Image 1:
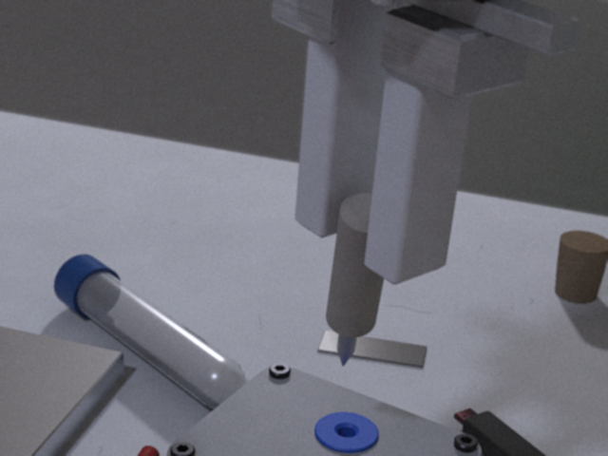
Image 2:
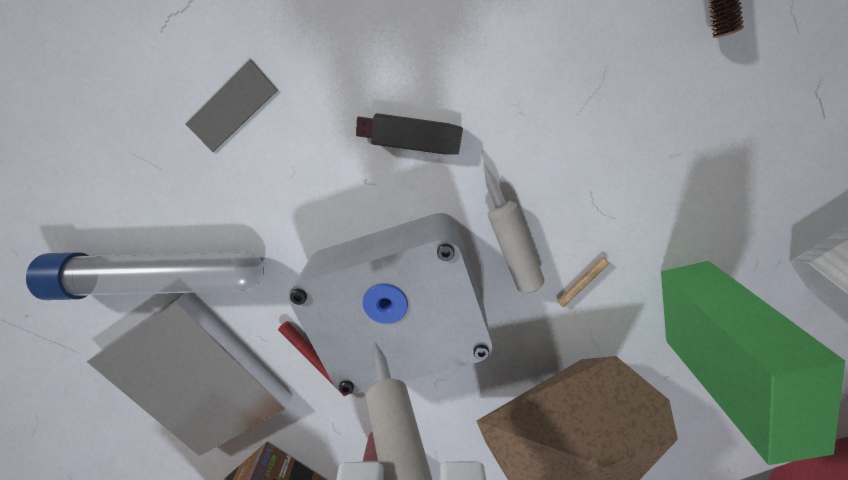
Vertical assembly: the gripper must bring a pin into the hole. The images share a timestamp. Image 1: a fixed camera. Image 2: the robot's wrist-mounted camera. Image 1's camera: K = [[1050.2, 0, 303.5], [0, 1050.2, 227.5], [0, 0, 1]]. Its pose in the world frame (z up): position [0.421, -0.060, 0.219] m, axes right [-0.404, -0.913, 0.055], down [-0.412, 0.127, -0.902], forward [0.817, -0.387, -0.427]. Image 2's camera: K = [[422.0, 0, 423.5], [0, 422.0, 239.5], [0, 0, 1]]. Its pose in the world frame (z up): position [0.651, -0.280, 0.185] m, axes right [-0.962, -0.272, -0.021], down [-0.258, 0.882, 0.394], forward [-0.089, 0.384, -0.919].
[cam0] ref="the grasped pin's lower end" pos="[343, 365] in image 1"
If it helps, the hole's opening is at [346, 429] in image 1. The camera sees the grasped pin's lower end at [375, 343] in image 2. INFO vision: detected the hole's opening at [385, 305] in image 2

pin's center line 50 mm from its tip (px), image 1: [362, 246]
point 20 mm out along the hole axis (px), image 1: [351, 372]
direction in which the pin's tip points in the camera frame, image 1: [-0.07, 0.69, 0.72]
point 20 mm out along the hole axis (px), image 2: [379, 333]
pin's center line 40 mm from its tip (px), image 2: [398, 445]
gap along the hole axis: 22.7 mm
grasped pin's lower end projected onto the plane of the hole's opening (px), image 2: [382, 309]
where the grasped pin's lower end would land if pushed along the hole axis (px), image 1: [337, 430]

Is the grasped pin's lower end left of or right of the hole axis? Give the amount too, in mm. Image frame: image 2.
left, 0.9 mm

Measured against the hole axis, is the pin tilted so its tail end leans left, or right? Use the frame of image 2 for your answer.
right

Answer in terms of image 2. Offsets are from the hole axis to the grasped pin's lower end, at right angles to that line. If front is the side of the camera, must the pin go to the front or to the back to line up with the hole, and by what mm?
To the front, 2.6 mm.

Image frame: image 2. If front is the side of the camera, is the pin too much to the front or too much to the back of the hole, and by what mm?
Too much to the back, 2.6 mm.

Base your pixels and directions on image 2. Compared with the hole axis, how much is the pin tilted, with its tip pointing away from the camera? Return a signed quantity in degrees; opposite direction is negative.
-9

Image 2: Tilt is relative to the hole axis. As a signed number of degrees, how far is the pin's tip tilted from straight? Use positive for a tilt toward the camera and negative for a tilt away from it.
+9°

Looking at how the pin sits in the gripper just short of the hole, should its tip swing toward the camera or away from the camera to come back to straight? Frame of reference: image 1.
Its tip should swing 21° toward the camera.

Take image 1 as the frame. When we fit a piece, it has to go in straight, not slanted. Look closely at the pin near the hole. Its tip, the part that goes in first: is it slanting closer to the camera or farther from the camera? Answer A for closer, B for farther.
B
